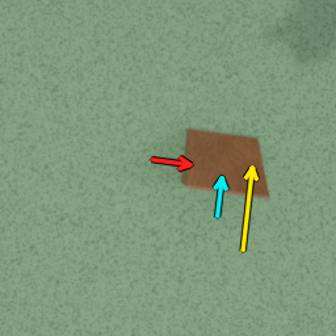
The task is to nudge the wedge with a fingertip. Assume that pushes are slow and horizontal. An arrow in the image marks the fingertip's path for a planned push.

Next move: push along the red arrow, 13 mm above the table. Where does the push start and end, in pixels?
From (152, 159) to (190, 164)

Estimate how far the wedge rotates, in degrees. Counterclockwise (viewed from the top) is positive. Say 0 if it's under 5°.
0
